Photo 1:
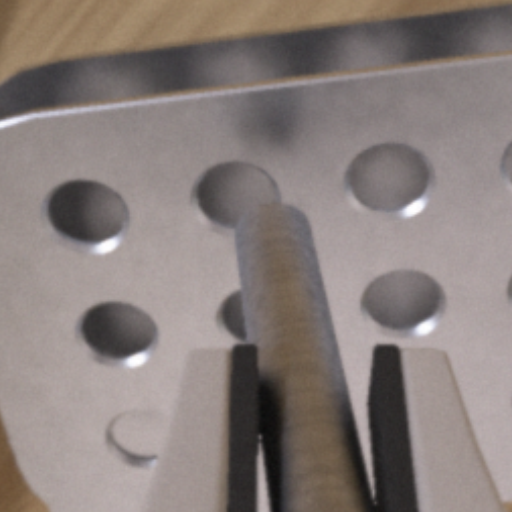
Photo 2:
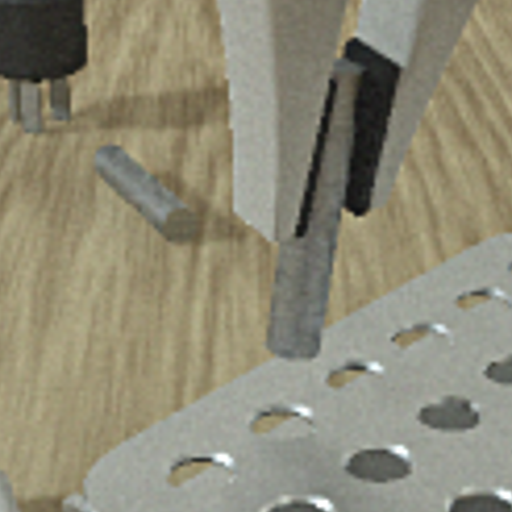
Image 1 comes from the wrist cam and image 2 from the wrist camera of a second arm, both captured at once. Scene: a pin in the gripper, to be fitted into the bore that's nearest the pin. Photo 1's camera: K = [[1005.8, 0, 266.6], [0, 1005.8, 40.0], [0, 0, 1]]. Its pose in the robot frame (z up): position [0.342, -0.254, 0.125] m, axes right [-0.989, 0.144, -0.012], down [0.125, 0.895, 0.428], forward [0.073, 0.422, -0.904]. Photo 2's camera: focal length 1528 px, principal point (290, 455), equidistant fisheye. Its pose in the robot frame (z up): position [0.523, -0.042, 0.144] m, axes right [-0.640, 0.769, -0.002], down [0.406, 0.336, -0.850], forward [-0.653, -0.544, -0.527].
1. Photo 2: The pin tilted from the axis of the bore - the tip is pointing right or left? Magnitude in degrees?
left, 8°
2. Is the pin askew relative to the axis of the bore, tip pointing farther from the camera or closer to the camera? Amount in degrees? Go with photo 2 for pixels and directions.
closer, 2°
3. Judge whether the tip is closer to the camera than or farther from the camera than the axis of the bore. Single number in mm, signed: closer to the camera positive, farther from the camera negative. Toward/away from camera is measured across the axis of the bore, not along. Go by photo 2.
-5.3
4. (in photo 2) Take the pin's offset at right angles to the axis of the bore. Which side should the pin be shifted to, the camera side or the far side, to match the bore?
The camera side, 5.3 mm.
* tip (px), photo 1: (272, 233)
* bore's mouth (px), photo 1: (235, 200)
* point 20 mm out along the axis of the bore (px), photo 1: (228, 303)
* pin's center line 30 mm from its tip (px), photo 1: (310, 445)
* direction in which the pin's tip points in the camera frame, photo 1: [-0.11, -0.48, 0.87]
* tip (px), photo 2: (292, 347)
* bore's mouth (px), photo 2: (281, 421)
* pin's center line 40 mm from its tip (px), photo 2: (327, 115)
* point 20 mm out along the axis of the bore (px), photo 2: (281, 312)
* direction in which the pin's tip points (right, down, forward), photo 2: [-0.13, 0.86, 0.49]
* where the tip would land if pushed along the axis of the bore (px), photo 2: (292, 405)
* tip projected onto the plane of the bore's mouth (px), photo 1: (273, 182)
